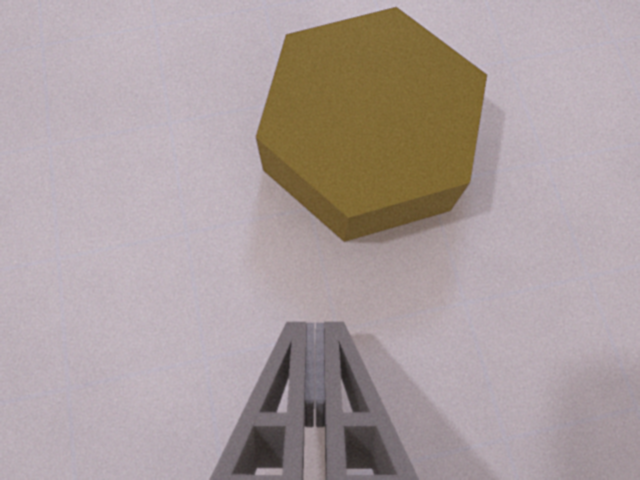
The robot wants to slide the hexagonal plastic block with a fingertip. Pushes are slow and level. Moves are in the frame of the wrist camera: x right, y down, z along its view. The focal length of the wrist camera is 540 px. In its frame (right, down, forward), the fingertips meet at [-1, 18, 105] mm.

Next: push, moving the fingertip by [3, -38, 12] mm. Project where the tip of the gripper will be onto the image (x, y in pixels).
[329, 149]

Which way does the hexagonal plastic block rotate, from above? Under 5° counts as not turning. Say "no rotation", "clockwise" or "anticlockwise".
clockwise

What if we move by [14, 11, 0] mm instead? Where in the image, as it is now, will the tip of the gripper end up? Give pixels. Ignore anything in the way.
[385, 388]
